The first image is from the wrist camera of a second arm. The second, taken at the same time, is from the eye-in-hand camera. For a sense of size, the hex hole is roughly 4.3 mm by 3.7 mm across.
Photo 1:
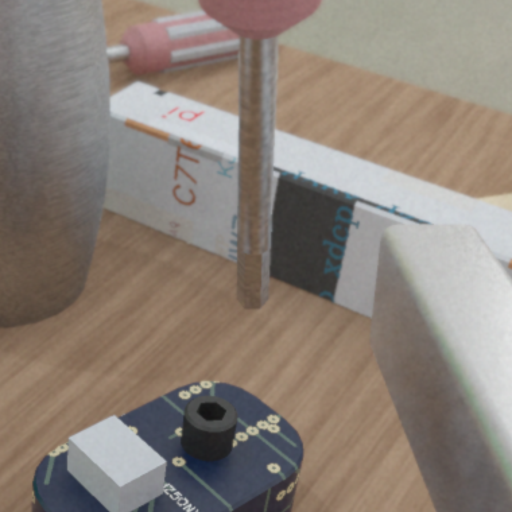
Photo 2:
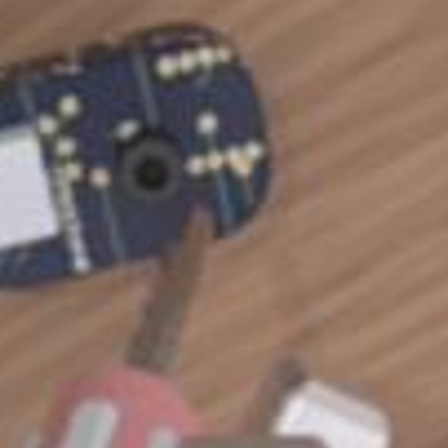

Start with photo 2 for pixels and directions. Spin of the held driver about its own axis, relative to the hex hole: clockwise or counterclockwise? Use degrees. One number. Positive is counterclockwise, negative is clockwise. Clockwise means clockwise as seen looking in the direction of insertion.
-15

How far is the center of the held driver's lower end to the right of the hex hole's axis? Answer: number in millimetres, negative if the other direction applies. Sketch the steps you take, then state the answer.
Tip at (196, 222), hex hole at (151, 173)
Gap along the axis ≈ 17.9 mm
Pushed straight in, it lands at (184, 174)
Its miss has a component of 32.2 px right
Scale that way ≈ 9.39 px/mm
Offset = 32.2 / 9.39 = 3.4 mm
Answer: 3.4

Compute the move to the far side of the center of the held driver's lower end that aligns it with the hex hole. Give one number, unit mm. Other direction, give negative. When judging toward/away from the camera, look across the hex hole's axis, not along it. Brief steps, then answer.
Photo 2: tip at (196, 222), hex hole at (151, 173)
Photo 1: tip at (252, 300), hex hole at (211, 411)
Let g be the gap along the axis, d the offset away from photo 2's camera, and s the offset to the right in photo 2
s ≈ 3.4 mm
In photo 2 it looks 5.5 mm out along the axis: 0.26 g + 0.97 d - 0.03 s = 5.5
In photo 1 it looks 14.7 mm out along the axis: 0.75 g - 0.45 d + 0.48 s = 14.7
Solving: g = 18.0 mm, d = 1.0 mm
Answer: -1.0

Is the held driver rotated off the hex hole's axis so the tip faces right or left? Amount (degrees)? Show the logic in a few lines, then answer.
Tip at (196, 222)
30 mm back along its center line: (148, 359)
If it were straight, that would be at (221, 324)
The difference has a component of 78.2 px left
At about 11.97 px/mm, that's 78.2 / 11.97 = 6.5 mm
Its back end leans asin(6.5 / 30) = 13° that way, so its tip points right
Answer: 13° right

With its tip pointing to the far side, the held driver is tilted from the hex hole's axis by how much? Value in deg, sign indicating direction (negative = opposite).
-4

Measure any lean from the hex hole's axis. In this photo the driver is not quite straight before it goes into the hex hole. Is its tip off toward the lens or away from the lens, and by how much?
Toward the lens, 4°
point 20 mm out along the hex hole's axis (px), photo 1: (229, 291)
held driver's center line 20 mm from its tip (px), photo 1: (255, 179)
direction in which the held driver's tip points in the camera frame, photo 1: [0.06, 0.69, 0.72]
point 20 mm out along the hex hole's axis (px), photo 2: (161, 226)
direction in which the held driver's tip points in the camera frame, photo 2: [0.20, -0.54, 0.82]
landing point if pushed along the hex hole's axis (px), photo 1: (234, 406)

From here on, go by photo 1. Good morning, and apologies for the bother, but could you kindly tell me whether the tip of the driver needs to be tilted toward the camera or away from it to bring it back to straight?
Toward
